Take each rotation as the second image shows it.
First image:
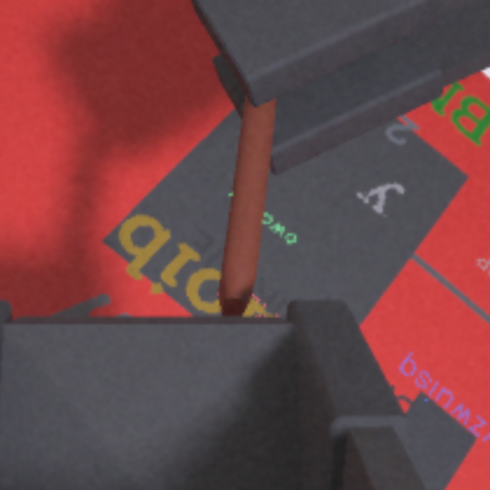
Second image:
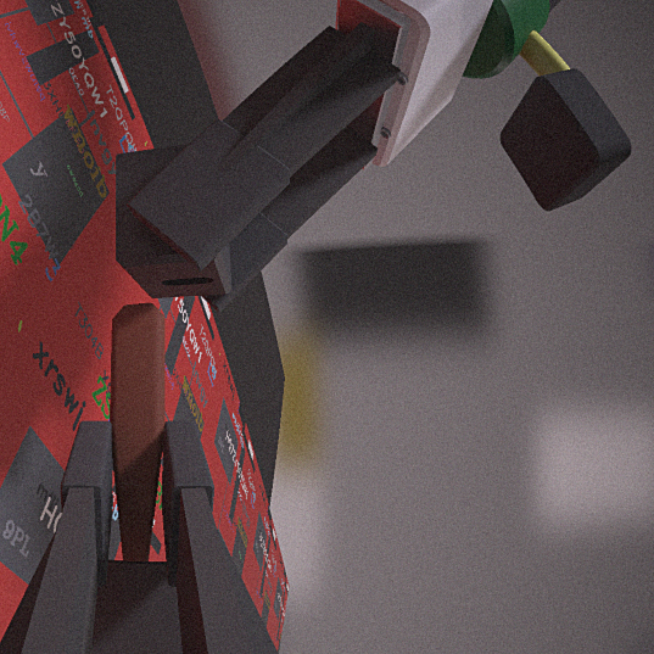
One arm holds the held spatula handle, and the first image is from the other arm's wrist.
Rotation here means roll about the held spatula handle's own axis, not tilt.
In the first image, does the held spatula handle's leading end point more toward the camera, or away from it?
toward

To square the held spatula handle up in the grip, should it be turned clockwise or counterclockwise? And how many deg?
15° clockwise
